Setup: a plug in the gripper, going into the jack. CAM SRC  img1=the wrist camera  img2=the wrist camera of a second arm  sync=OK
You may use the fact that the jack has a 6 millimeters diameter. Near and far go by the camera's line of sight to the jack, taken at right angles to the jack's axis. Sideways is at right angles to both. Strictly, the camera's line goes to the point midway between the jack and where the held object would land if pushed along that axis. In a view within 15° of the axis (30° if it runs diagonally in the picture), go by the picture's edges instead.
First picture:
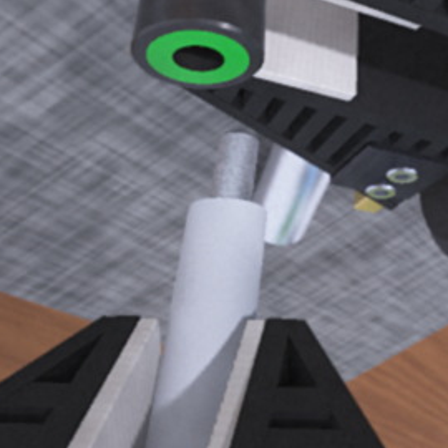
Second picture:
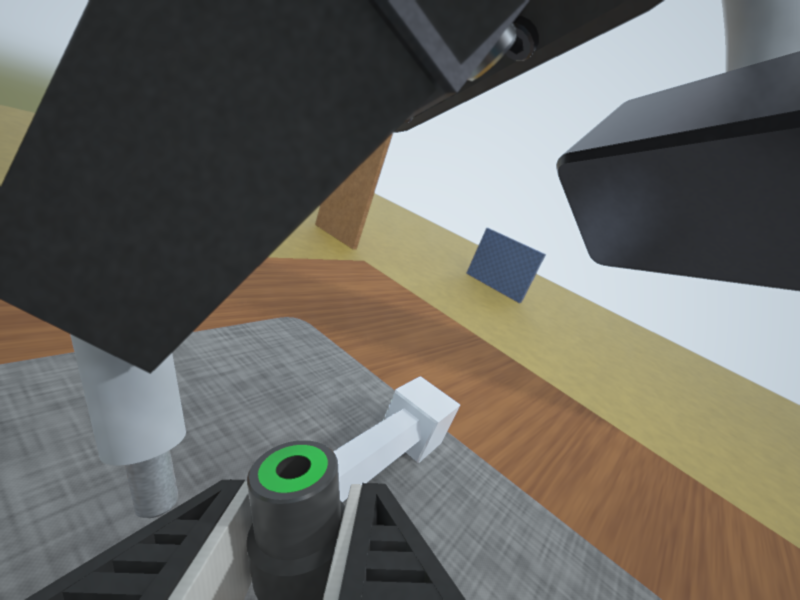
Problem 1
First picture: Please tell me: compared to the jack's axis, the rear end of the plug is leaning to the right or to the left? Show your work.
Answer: Leading end at (240, 135)
30 mm back along its center line: (205, 371)
If it were straight, that would be at (226, 371)
The difference has a component of 21.8 px to the left
At about 8.84 px/mm, that's 21.8 / 8.84 = 2.5 mm
Its rear end leans asin(2.5 / 30) = 5° that way, so its leading end points to the right
Final answer: left
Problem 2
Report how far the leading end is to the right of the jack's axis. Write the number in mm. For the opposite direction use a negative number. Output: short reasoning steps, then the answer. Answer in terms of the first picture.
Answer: Leading end at (240, 135), jack at (198, 58)
Gap along the axis ≈ 0.7 mm
Pushed straight in, it lands at (240, 131)
Its miss has a component of 46.4 px to the right
Scale that way ≈ 7.89 px/mm
Offset = 46.4 / 7.89 = 5.9 mm
Final answer: 5.9
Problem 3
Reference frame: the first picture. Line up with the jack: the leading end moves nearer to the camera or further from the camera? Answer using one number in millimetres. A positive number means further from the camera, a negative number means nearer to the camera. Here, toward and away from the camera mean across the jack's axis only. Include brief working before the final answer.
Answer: The first picture: leading end at (240, 135), jack at (198, 58)
The second picture: leading end at (158, 508), jack at (293, 466)
Let g be the gap along the axis, d the offset away from the first picture's camera, and s the offset to the right in the first picture
s ≈ 5.9 mm
In the first picture it looks 10.4 mm out along the axis: 0.85 g + 0.52 d - 0.02 s = 10.4
In the second picture it looks -19.7 mm across the axis (right is positive): -0.99 d - 0.13 s = -19.7
Solving: g = 0.7 mm, d = 19.1 mm
Final answer: -19.1
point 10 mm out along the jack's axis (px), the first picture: (190, 137)
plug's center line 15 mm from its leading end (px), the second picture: (139, 416)
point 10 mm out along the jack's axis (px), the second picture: (288, 417)
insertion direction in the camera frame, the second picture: [0.00, 0.95, 0.30]
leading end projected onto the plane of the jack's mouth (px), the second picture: (159, 511)
